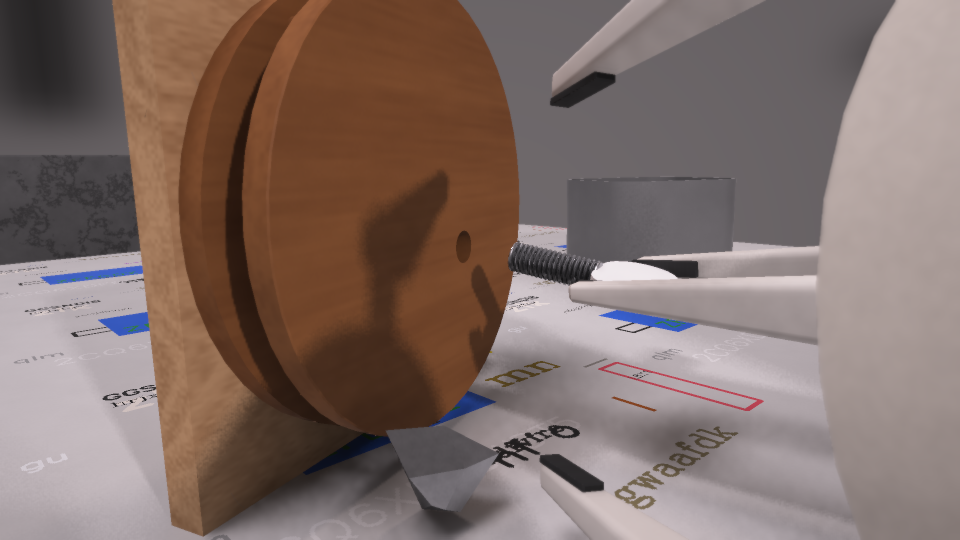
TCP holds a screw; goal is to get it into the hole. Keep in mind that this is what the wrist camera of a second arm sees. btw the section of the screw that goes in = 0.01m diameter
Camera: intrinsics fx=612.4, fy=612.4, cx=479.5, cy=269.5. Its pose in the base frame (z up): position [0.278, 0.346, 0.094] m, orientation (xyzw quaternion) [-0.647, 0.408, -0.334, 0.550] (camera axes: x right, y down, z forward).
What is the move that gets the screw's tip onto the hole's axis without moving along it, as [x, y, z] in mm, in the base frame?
[1.1, 0.0, 2.1]

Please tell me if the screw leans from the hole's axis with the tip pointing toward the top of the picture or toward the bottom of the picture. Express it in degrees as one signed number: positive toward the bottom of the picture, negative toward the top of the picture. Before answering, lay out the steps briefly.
Tip at [513, 256]
30 mm back along its center line: [603, 278]
If it were straight, that would be at [605, 261]
The difference has a component of 17.3 px toward the bottom of the picture
At about 3.31 px/mm, that's 17.3 / 3.31 = 5.2 mm
Its back end leans asin(5.2 / 30) = 10° that way, so its tip points toward the top of the picture
Answer: -10

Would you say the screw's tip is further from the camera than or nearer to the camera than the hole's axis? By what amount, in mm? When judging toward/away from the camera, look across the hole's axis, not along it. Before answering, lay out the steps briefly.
Tip at [513, 256], hole at [463, 246]
Gap along the axis ≈ 18.8 mm
Pushed straight in, it lands at [462, 253]
Its miss has a component of 1.0 px nearer to the camera
Scale that way ≈ 1.38 px/mm
Offset = 1.0 / 1.38 = 0.7 mm
Answer: 0.7 mm nearer

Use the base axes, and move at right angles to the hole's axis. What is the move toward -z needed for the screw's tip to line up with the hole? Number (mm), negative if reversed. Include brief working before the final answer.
Move toward the bottom of the picture ≈ -2.2 mm, along [-0.16, 0.00, -0.99]
Move further from the camera ≈ 0.7 mm, along [0.99, 0.00, -0.16]
z: -2.2 × -0.99 + 0.7 × -0.16 = 2.1 mm
Answer: -2.1

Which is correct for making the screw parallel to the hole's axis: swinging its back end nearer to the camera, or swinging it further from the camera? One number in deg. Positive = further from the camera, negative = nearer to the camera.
-1

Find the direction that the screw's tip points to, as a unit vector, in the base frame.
[0.01, 0.98, 0.17]
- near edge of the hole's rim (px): [456, 246]
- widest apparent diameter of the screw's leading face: 30 px
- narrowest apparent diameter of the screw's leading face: 11 px
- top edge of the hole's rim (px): [464, 230]
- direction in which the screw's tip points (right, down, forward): [-0.88, -0.23, 0.41]
